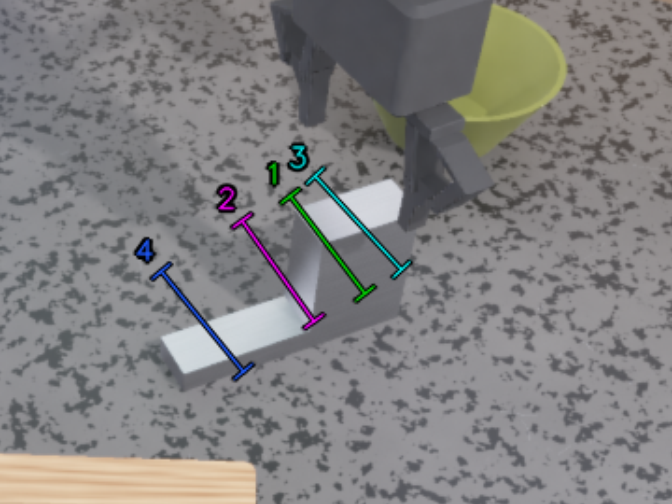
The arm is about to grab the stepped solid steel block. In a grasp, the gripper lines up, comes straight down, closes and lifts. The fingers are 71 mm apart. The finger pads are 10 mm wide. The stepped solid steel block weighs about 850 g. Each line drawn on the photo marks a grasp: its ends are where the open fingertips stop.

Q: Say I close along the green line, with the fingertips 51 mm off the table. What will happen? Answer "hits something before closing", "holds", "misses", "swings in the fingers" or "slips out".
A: holds
